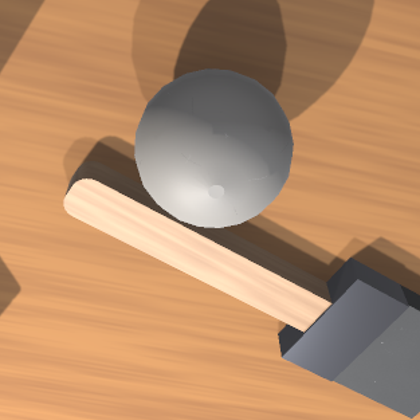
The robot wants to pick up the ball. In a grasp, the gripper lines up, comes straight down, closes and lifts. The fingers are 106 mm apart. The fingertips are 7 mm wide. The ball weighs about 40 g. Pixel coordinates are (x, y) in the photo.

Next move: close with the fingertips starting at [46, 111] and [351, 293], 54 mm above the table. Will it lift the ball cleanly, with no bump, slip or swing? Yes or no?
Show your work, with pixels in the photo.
Way in: clear.
Between the pads: nothing. They close 4 mm short of it.
Answer: No
